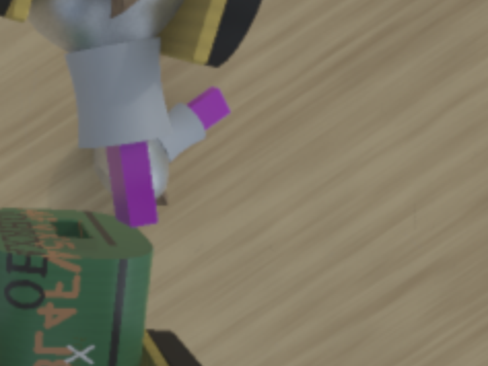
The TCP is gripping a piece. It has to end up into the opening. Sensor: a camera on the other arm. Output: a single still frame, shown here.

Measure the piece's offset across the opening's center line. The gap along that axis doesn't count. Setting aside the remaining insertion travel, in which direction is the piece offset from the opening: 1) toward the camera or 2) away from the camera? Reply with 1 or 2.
1

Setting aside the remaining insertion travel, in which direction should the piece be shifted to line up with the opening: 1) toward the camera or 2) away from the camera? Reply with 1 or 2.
2

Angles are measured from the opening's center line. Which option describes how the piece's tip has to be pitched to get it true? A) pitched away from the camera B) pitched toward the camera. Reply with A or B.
A

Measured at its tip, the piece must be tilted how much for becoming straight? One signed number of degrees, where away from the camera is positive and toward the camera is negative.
+6°

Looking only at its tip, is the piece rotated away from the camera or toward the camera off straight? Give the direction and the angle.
Toward the camera, 6°

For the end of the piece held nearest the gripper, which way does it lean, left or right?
left

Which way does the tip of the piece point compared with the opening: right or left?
Right

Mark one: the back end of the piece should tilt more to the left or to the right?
right

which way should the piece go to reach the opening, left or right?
left
